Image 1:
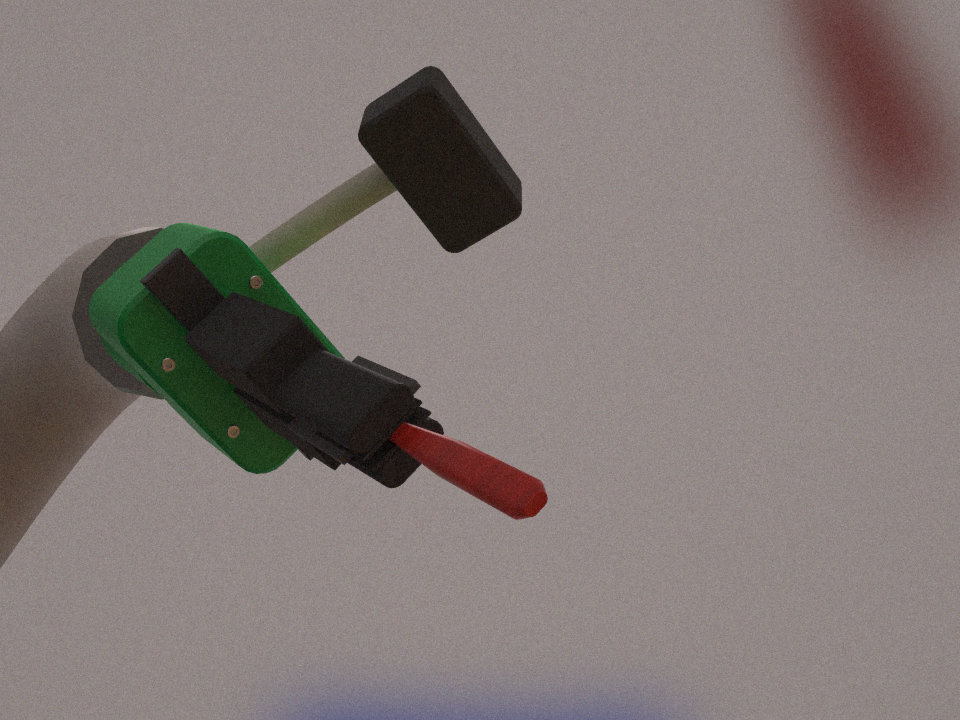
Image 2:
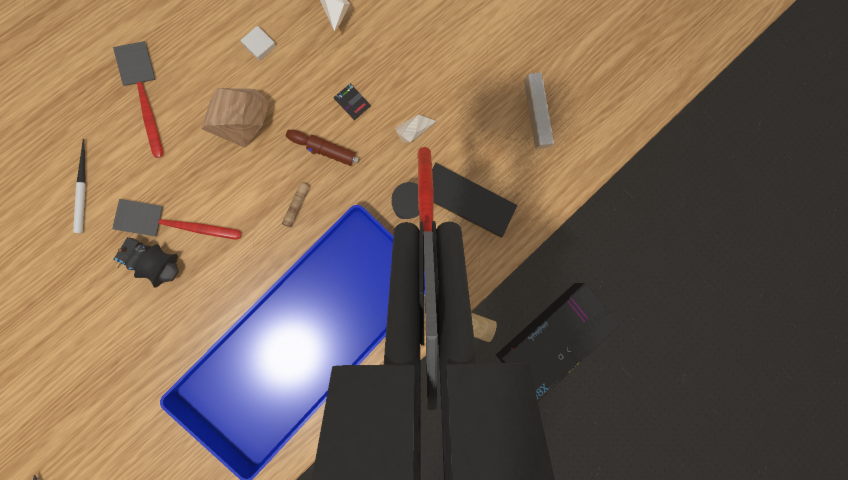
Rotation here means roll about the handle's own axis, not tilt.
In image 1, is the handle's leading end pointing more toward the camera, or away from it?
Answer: Toward

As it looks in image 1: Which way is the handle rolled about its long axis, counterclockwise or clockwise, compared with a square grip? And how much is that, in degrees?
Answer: 0.0 degrees
